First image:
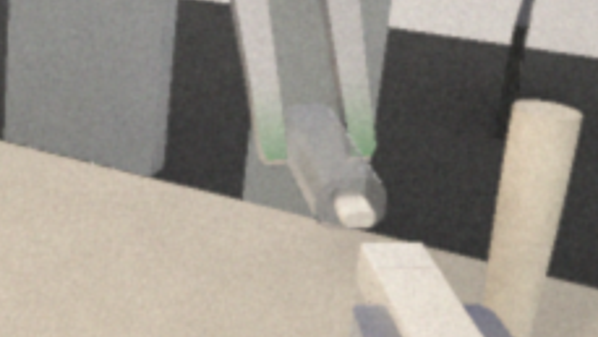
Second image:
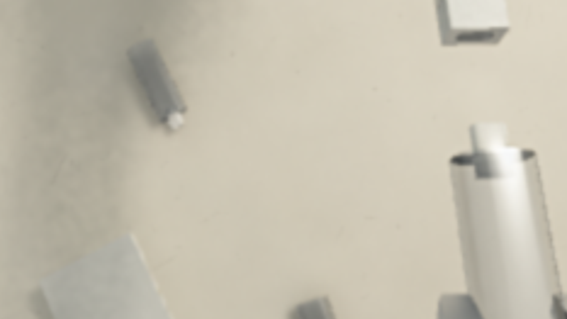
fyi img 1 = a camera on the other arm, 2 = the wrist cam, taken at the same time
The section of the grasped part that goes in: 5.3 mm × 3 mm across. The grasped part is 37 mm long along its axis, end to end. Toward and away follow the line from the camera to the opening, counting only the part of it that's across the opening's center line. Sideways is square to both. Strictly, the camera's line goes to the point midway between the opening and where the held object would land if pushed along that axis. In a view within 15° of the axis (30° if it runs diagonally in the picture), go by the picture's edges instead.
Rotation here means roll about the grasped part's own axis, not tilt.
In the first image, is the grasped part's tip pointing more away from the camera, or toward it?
Toward
